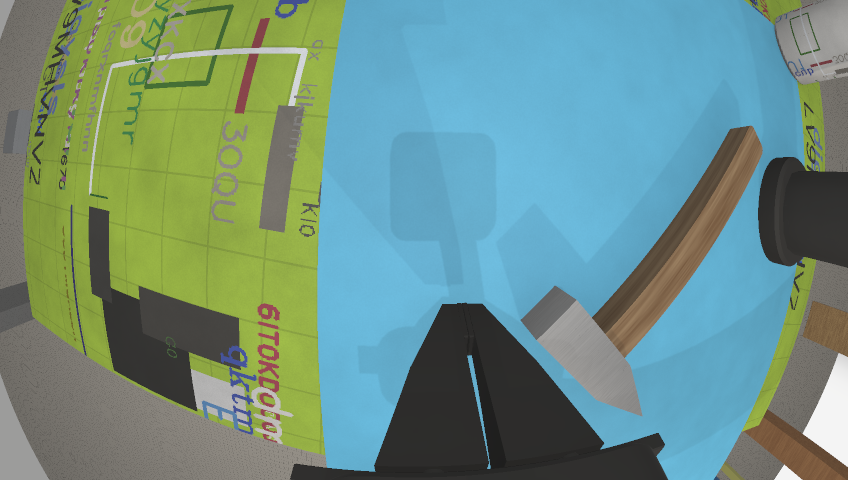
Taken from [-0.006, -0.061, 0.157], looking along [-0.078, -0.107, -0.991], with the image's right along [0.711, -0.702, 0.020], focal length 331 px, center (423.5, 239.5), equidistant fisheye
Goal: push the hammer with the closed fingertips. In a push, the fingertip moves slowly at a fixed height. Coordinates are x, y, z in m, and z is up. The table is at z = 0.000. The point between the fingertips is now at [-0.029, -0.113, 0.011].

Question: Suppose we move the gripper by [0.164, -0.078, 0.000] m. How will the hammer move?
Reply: It slides, and turns clockwise by about 20° (seen from above).

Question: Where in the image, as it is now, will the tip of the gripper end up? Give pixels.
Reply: [722, 200]

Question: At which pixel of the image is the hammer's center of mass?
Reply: [602, 342]
